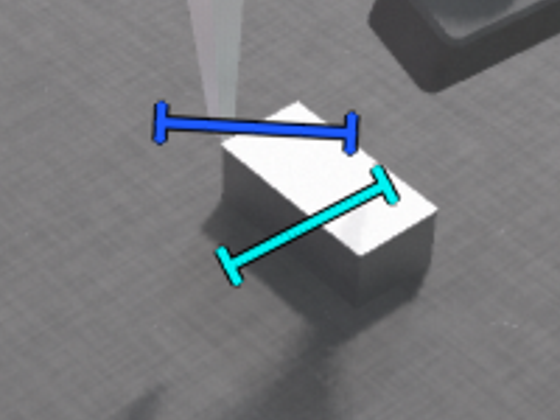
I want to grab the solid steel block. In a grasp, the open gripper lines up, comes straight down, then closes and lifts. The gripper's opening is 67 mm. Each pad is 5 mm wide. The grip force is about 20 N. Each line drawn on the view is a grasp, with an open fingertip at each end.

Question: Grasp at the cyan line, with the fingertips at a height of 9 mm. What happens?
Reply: It's held firmly, and lifts cleanly.
